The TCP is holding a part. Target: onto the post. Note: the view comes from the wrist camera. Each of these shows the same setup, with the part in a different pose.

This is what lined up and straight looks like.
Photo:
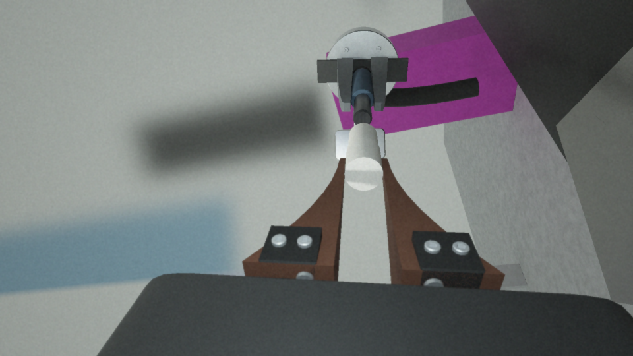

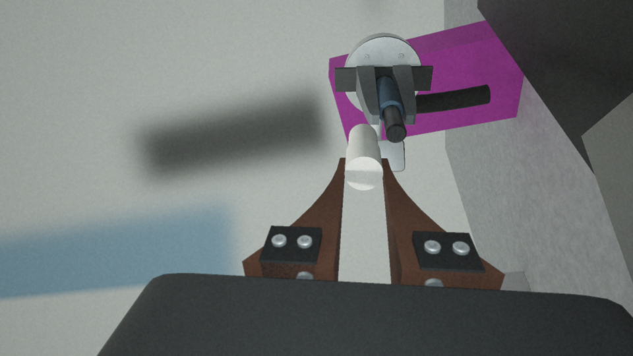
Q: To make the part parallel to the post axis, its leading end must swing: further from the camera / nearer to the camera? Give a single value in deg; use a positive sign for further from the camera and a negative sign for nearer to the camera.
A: 0
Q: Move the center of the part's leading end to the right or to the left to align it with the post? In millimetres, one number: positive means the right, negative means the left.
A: +20.6
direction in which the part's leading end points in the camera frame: [0.11, -0.49, 0.87]

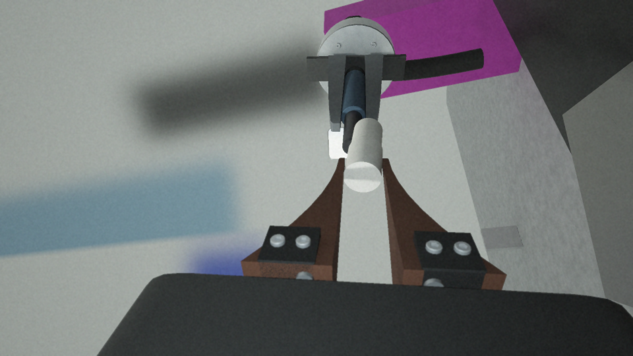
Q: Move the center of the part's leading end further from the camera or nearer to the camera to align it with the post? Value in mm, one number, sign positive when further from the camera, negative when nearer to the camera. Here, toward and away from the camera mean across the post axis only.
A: +12.9
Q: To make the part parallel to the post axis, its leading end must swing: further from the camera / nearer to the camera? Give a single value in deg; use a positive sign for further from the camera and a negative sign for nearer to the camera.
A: 0
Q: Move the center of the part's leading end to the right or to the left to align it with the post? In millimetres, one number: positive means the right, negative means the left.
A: -10.0
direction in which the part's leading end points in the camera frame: [0.18, -0.60, 0.78]

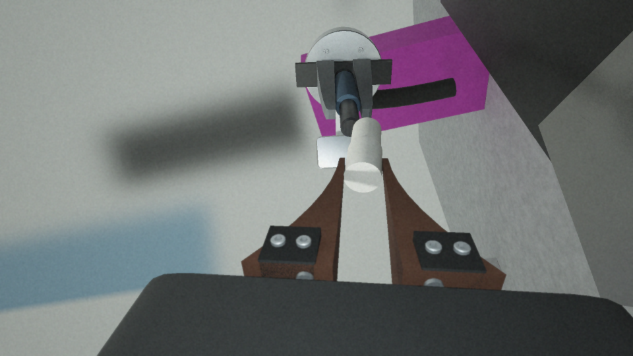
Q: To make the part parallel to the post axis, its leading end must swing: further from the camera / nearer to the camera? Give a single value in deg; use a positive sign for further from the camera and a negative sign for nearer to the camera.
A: +6
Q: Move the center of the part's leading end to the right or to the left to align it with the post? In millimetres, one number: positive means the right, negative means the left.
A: -9.5
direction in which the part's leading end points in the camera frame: [0.16, -0.61, 0.78]

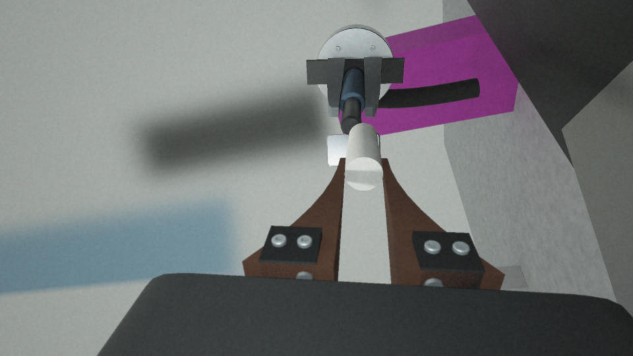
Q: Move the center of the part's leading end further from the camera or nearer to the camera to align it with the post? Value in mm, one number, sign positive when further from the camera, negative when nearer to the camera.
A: -5.5
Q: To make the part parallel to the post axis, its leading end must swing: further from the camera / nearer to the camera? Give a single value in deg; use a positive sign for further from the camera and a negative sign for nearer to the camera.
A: 0
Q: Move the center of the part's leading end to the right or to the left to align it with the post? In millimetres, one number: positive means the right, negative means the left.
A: -7.6
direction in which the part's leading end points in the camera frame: [0.11, -0.50, 0.86]

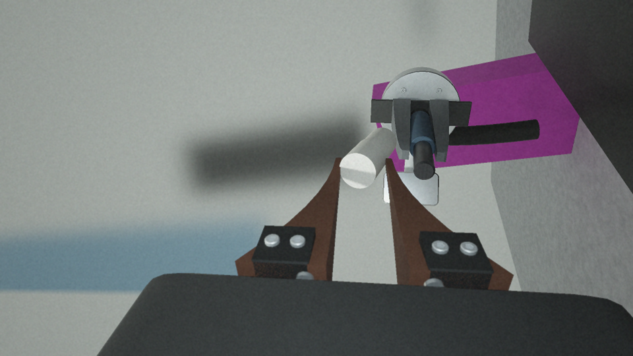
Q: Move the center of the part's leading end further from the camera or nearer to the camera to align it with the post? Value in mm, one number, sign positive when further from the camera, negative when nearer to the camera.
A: +20.1
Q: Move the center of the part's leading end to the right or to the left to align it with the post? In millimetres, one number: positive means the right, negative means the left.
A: +25.9
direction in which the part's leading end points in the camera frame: [0.42, -0.40, 0.81]

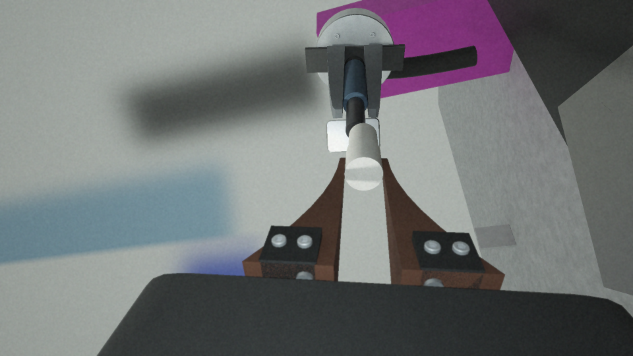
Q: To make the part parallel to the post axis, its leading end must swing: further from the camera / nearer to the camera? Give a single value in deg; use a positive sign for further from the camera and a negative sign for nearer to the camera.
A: -6
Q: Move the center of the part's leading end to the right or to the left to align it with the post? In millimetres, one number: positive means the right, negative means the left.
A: -4.3
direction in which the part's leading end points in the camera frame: [0.11, -0.50, 0.86]

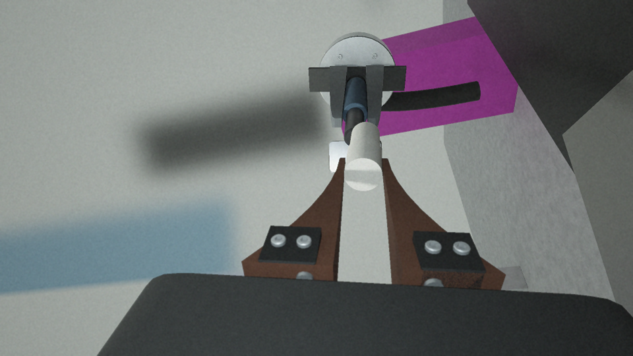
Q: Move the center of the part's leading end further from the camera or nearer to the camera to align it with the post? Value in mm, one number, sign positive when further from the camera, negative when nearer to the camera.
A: +2.4
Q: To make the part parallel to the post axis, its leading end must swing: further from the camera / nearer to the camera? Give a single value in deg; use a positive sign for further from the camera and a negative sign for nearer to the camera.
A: +1
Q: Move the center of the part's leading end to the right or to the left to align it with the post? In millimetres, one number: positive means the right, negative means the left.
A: -7.1
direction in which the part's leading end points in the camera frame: [0.15, -0.52, 0.84]
